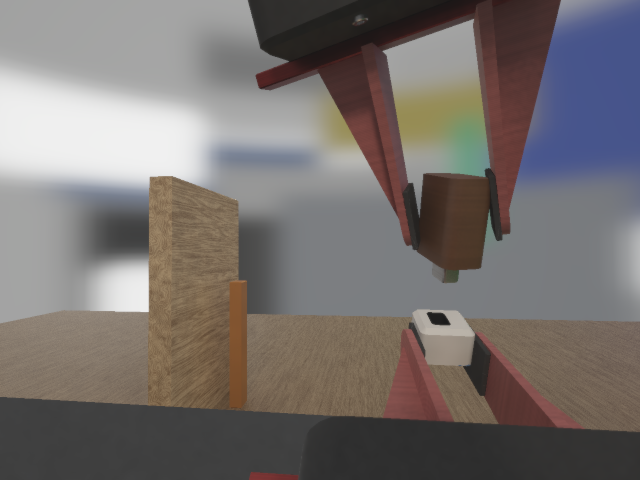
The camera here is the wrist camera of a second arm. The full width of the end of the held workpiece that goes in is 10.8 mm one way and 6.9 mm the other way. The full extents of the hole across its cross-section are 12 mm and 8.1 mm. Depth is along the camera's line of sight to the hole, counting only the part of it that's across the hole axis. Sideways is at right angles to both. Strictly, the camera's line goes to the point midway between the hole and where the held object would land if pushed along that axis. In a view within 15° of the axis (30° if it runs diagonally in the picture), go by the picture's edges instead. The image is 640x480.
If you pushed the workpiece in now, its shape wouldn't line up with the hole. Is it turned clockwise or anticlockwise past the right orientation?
It's turned anticlockwise past it.
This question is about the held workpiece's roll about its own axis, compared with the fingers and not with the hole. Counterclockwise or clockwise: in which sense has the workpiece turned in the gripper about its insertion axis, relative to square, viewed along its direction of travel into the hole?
Counterclockwise
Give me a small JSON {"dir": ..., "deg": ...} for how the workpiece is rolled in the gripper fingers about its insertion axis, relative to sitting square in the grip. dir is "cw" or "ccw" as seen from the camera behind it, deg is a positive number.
{"dir": "ccw", "deg": 31}
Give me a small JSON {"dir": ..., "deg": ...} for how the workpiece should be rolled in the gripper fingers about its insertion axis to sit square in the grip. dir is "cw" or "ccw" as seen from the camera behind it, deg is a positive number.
{"dir": "cw", "deg": 31}
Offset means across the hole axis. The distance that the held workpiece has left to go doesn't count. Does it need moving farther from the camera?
Yes.
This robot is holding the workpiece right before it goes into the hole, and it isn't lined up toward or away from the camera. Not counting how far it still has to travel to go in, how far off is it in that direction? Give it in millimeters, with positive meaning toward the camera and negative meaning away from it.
+2.0 mm
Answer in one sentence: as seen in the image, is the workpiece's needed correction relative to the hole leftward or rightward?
Its needed correction is leftward.
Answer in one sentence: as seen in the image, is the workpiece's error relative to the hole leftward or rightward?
Its error is rightward.
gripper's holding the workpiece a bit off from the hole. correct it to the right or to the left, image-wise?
to the left
